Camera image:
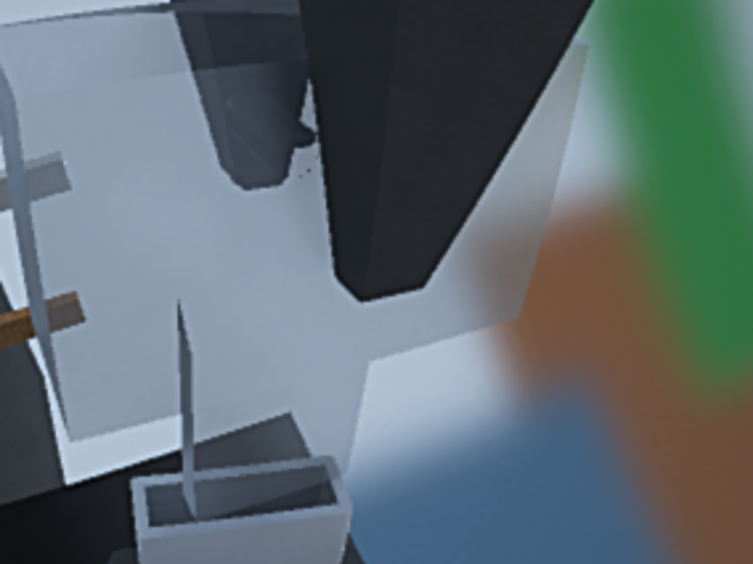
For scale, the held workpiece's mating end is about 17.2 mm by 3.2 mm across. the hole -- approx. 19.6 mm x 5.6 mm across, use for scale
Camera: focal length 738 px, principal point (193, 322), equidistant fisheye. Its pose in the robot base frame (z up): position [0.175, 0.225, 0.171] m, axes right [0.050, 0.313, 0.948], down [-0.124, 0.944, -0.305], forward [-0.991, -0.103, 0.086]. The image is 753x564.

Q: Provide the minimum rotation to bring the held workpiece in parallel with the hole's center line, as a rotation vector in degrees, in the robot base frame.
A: [0, -1, -2]
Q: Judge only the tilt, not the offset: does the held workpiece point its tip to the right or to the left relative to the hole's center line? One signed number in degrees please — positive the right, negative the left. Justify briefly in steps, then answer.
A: Tip at (266, 488)
30 mm back along its center line: (288, 241)
If it were straight, that would be at (284, 233)
The difference has a component of 3.3 px to the right
At about 12.82 px/mm, that's 3.3 / 12.82 = 0.3 mm
Its tail end leans asin(0.3 / 30) = 1° that way, so its tip points to the left
Final answer: -1
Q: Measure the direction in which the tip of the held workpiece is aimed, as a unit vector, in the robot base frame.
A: [-0.72, 0.68, -0.17]
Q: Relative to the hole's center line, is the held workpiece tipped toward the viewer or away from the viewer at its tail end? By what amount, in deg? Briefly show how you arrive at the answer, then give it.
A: Tip at (266, 488)
30 mm back along its center line: (288, 241)
If it were straight, that would be at (284, 233)
The difference has a component of 8.3 px toward the viewer
At about 6.27 px/mm, that's 8.3 / 6.27 = 1.3 mm
Its tail end leans asin(1.3 / 30) = 2° that way, so its tip points away from the viewer
Final answer: 2° toward
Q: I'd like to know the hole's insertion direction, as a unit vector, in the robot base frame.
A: [-0.68, 0.71, -0.18]
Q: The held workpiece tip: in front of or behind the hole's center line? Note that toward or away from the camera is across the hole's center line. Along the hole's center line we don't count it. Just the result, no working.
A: Behind
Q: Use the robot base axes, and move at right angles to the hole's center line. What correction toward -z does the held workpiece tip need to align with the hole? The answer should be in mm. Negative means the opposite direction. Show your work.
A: Move to the right ≈ -2.6 mm, along [0.14, 0.37, 0.92]
Move away from the viewer ≈ -1.0 mm, along [-0.72, -0.60, 0.35]
z: -2.6 × 0.92 + -1.0 × 0.35 = -2.7 mm
Final answer: +2.7
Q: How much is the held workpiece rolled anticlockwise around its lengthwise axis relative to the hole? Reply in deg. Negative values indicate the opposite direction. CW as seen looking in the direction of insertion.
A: +12
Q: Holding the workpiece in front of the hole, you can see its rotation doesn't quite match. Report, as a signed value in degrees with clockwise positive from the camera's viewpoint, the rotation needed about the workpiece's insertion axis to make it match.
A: +12 degrees
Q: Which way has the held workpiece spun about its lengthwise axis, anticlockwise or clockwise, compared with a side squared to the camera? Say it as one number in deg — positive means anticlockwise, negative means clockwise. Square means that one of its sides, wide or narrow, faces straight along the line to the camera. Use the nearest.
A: +28
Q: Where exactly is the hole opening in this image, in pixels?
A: (240, 495)
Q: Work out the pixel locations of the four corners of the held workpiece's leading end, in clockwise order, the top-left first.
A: (188, 499), (329, 455), (342, 476), (198, 522)
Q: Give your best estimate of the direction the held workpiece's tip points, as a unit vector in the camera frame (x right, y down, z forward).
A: [0.01, 0.78, 0.62]
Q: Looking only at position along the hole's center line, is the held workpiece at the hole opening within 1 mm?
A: Yes
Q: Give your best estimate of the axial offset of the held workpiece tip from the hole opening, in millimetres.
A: 0.3
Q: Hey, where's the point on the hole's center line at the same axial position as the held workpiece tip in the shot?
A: (241, 493)
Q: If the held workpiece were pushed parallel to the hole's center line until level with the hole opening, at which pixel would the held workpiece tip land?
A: (266, 490)
